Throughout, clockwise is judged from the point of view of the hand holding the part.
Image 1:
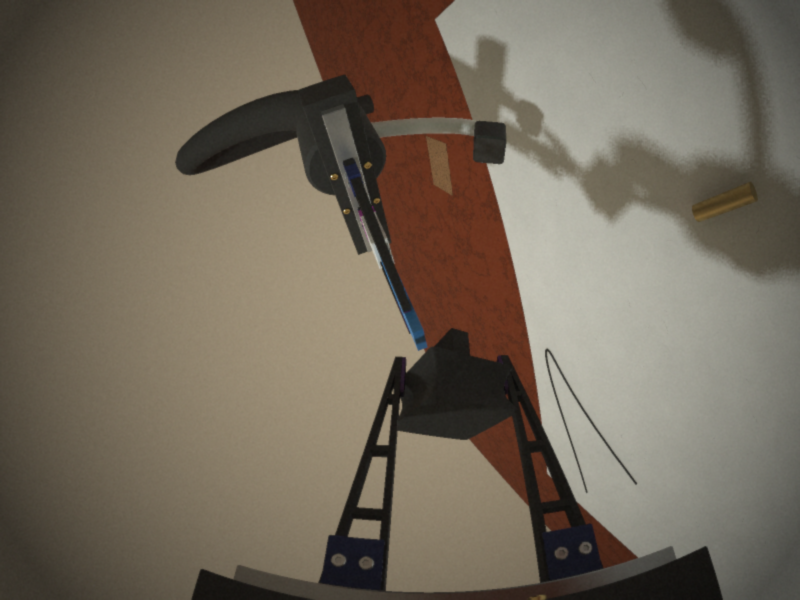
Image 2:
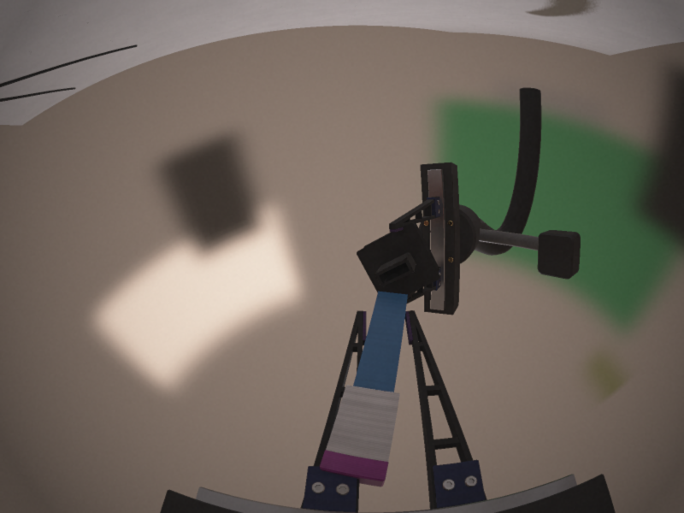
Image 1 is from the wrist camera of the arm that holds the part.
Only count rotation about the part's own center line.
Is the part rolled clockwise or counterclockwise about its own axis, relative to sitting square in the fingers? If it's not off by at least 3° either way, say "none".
Clockwise

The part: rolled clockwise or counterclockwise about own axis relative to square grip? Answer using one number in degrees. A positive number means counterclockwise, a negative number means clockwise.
-26
